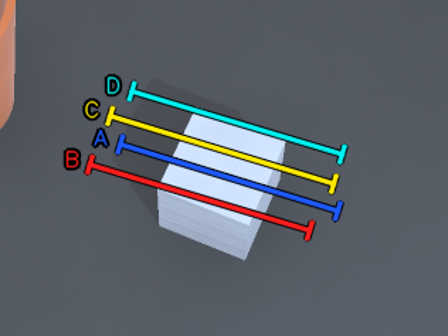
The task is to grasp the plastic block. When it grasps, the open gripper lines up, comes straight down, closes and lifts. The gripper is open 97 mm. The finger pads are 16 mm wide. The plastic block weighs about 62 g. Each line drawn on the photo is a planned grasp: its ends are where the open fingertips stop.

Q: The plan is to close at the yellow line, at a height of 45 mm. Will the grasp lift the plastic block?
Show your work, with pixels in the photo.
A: Open fingertips: [110, 115] and [333, 183]
Way in: clear.
Between the pads: nothing. They close 3 mm short of it.
Answer: No
